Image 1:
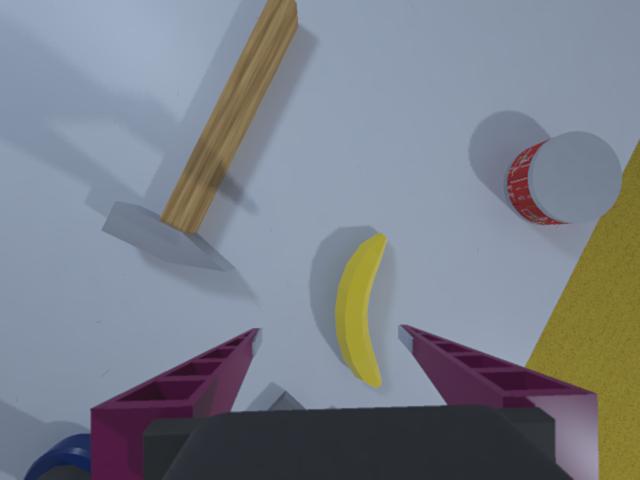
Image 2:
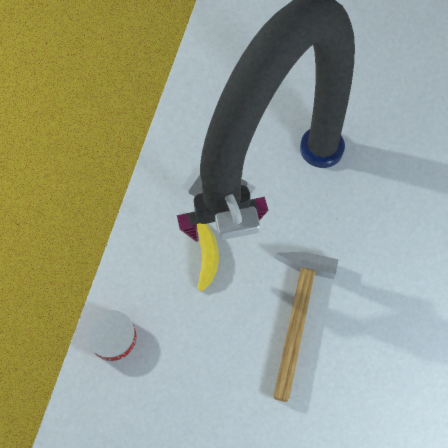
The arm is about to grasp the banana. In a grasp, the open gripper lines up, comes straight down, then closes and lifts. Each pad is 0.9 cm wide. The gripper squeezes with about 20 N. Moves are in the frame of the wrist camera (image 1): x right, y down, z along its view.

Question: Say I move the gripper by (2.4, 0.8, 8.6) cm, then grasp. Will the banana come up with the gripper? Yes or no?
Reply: Yes

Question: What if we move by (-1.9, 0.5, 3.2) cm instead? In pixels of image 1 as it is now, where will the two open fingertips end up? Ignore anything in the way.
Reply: (248, 325) and (360, 323)

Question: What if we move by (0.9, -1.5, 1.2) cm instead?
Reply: (279, 306) and (404, 304)

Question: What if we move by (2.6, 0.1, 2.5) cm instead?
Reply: (305, 323) and (421, 320)

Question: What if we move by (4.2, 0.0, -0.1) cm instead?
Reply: (326, 335) and (461, 332)

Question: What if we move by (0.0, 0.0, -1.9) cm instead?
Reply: (255, 346) and (407, 343)

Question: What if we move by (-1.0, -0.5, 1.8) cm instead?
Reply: (255, 318) and (376, 315)

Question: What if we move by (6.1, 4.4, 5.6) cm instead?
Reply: (346, 359) and (446, 357)

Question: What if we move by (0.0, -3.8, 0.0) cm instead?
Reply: (262, 276) and (397, 274)
